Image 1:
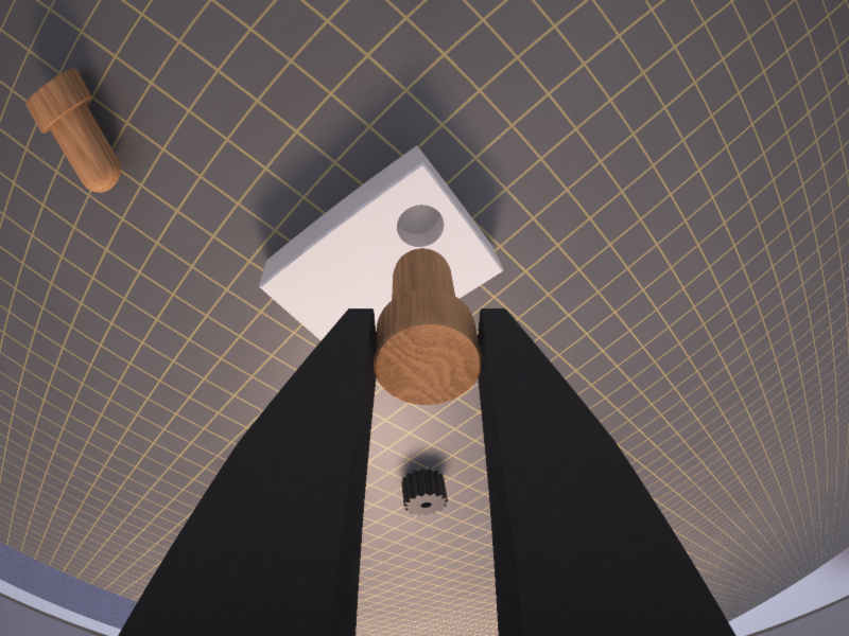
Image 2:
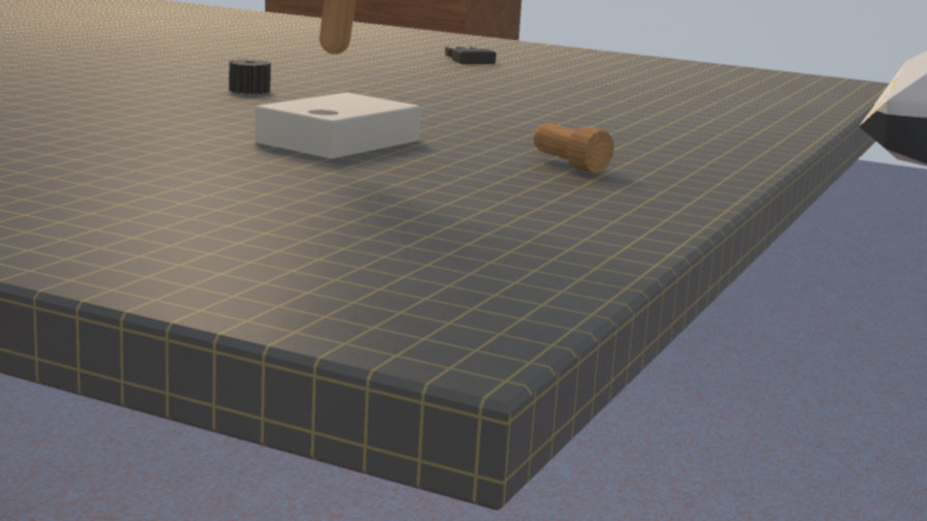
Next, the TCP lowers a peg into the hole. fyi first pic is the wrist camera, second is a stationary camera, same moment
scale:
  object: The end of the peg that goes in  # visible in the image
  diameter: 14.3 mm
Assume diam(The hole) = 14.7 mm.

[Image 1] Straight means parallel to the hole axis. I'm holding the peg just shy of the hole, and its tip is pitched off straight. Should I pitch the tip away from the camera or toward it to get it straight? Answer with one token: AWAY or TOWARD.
TOWARD
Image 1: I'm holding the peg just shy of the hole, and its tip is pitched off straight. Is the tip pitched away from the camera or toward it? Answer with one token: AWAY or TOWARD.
AWAY
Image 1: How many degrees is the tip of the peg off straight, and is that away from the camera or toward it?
5°, away from the camera
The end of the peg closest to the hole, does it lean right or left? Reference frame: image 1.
It leans right.
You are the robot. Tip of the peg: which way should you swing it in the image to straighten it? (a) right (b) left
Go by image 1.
b
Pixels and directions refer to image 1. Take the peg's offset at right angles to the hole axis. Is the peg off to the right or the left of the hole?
It's off to the left.
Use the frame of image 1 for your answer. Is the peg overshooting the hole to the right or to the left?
left
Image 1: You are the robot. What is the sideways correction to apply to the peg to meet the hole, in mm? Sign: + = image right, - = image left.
+2.2 mm
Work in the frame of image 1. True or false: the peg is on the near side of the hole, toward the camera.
True
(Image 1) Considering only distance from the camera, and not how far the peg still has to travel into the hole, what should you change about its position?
Move it farther from the camera
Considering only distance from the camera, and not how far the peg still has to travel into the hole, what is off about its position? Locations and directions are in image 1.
It is too close to the camera
